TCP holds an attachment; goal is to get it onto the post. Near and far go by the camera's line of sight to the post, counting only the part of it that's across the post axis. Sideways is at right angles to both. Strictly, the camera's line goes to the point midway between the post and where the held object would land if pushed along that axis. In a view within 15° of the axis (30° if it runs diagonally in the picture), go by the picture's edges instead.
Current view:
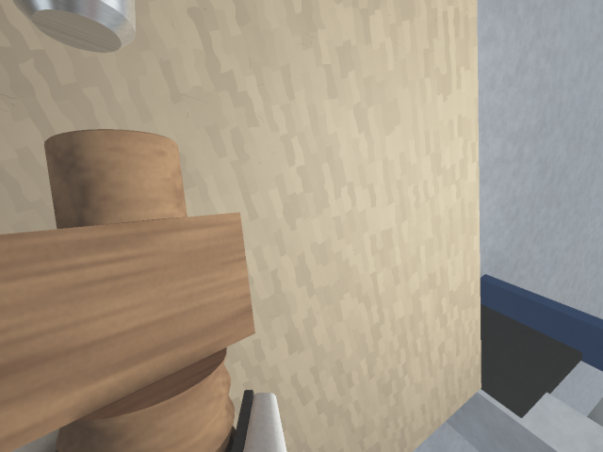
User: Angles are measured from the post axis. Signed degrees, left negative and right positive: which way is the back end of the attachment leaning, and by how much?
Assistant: +6°

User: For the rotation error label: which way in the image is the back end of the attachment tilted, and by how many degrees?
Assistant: Right, 6°

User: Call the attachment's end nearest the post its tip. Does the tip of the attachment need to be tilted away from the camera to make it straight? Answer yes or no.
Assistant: no

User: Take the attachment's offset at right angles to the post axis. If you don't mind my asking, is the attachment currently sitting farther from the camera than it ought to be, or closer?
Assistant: farther

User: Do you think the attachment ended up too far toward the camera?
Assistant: No

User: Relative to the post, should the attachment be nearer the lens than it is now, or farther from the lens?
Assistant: Nearer

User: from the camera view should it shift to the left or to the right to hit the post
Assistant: to the left
